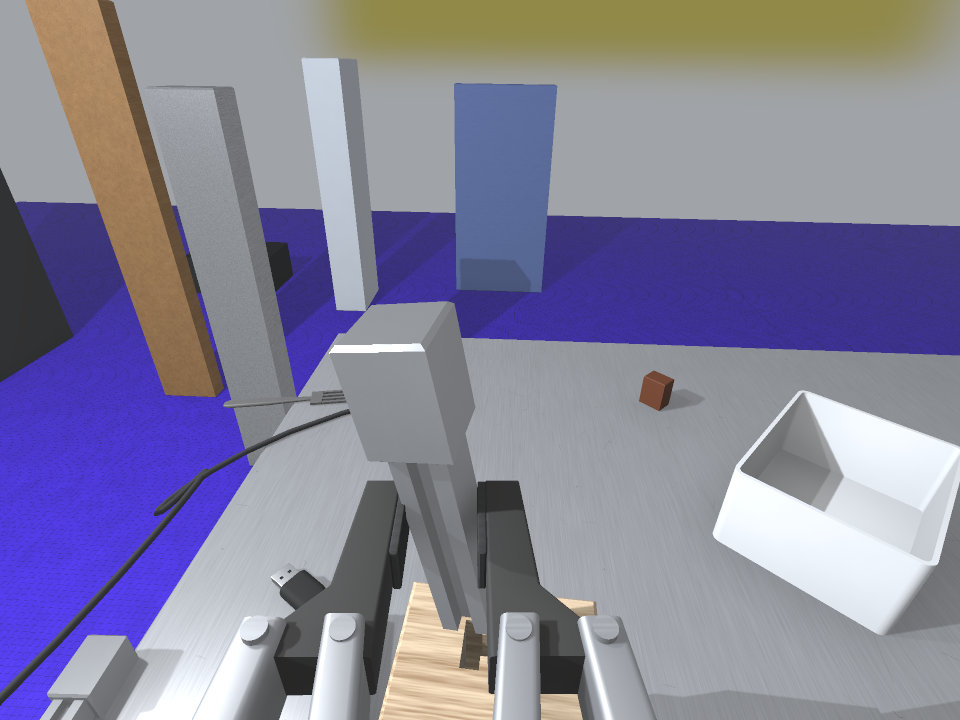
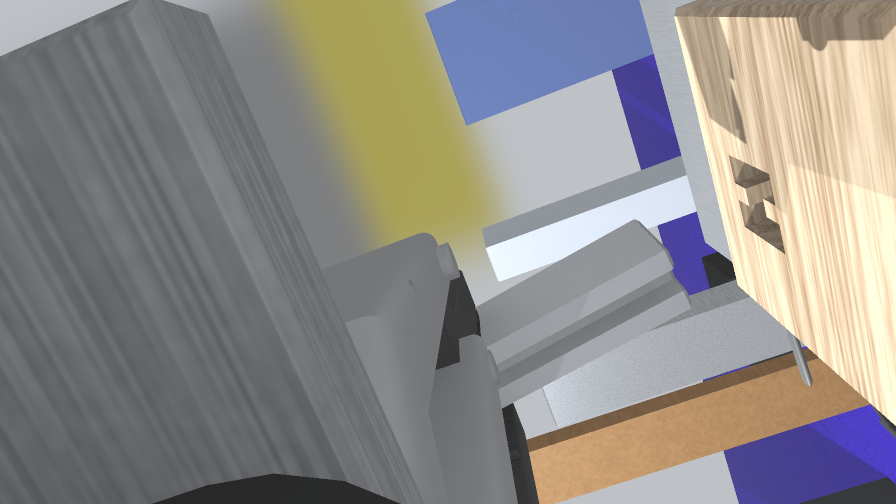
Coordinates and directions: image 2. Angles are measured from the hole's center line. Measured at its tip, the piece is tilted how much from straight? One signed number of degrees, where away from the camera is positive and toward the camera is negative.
-3°
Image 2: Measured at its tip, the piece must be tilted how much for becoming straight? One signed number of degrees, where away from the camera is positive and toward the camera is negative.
+3°
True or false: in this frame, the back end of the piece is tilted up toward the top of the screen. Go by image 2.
False
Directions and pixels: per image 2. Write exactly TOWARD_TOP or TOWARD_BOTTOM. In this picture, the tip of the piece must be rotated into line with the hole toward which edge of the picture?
TOWARD_BOTTOM
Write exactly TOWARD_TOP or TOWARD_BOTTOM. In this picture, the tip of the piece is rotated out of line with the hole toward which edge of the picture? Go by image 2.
TOWARD_TOP
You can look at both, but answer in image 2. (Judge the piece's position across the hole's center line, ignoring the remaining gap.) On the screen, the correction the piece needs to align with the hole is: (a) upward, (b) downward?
(a) upward
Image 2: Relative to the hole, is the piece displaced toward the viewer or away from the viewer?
Away from the viewer
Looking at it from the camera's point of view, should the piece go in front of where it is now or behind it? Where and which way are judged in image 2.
front
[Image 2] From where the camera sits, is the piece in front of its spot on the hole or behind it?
behind
